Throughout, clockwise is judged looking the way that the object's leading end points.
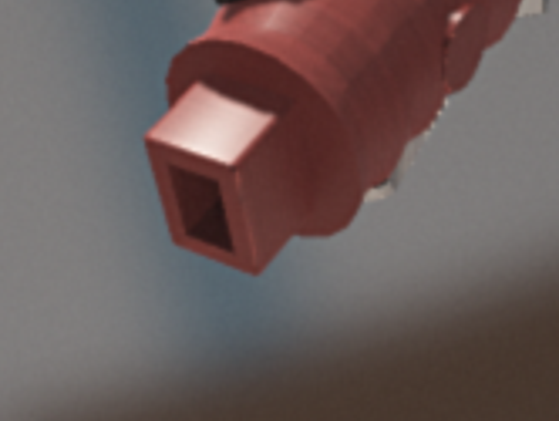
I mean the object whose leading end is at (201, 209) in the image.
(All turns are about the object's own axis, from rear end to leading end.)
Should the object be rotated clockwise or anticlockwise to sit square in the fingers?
clockwise
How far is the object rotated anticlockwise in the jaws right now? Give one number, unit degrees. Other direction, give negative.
+14
